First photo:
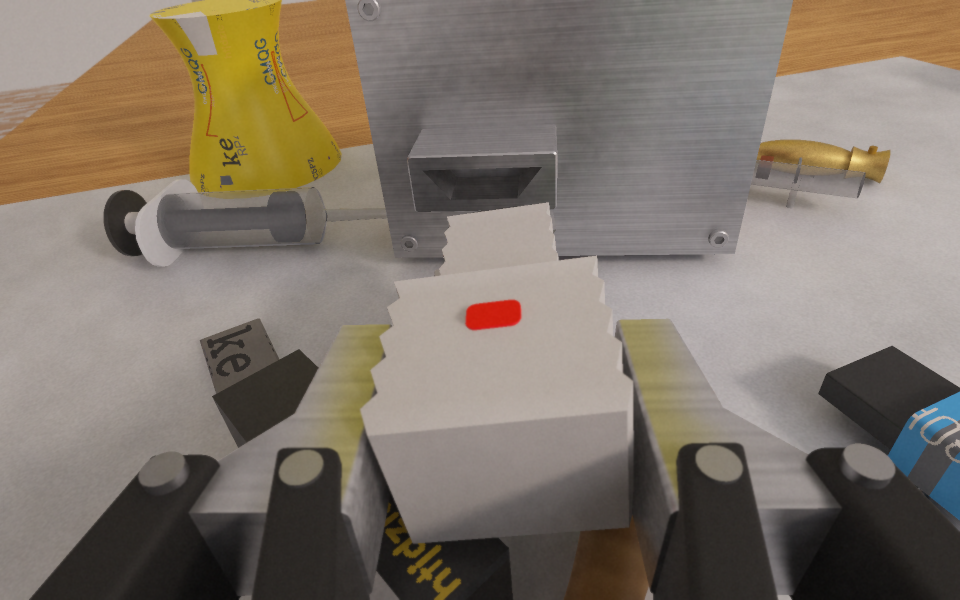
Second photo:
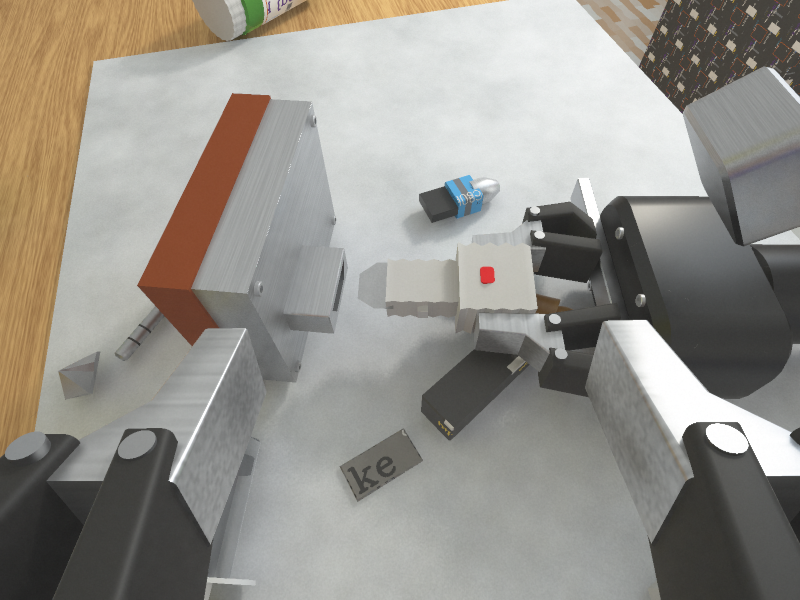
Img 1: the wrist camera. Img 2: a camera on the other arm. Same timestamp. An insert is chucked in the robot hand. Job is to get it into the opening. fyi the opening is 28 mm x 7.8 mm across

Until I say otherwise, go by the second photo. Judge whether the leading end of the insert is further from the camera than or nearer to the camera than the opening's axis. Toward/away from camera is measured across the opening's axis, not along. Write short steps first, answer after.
The second photo: tip at (358,287), opening at (339,290)
The first photo: tip at (501,213), opening at (482,184)
Let g be the gap along the axis, d the offset away from the second photo's camera, and s the offset downward in the second photo
s ≈ -1.8 mm
In the second photo it looks 8.3 mm out along the axis: 0.98 g + 0.2 d = 8.3
In the first photo it looks 5.7 mm across the axis (right is positive): 0.75 d - 0.66 s = 5.7
Solving: g = 7.2 mm, d = 6.0 mm
Answer: Further
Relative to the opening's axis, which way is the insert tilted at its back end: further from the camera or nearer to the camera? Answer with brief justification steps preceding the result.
If it were straight, the insert would be seen about 81° from end-on
It's seen about 83° from end-on
Its back end leans 83 - 81 = 2° further from the camera, so its tip points nearer to the camera
Answer: Further
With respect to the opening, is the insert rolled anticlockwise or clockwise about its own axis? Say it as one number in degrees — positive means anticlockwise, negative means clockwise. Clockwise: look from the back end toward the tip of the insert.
5
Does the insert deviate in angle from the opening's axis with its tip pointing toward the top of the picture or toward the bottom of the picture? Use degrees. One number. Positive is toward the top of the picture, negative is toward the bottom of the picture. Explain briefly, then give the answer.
Tip at (358,287)
50 mm back along its center line: (474,288)
If it were straight, that would be at (474,297)
The difference has a component of 8.0 px toward the top of the picture
At about 2.32 px/mm, that's 8.0 / 2.32 = 3.4 mm
Its back end leans asin(3.4 / 50) = 4° that way, so its tip points toward the bottom of the picture
Answer: -4
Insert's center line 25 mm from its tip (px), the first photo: (503,272)
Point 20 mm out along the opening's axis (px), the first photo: (473,225)
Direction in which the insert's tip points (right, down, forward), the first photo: [0.02, -0.59, 0.81]
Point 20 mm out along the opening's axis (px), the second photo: (386,294)
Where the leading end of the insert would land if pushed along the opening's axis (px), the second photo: (342,286)
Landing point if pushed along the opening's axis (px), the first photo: (503,199)
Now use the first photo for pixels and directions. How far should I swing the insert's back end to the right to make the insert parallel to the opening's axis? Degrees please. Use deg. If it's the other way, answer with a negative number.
-4
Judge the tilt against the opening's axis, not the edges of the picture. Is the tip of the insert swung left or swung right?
It's swung left.
